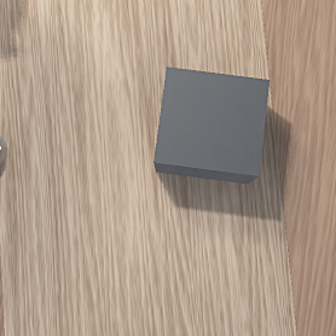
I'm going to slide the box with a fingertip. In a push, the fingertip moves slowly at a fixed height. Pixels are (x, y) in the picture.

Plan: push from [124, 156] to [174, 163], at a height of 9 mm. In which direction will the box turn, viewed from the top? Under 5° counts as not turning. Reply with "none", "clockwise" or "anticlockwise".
anticlockwise
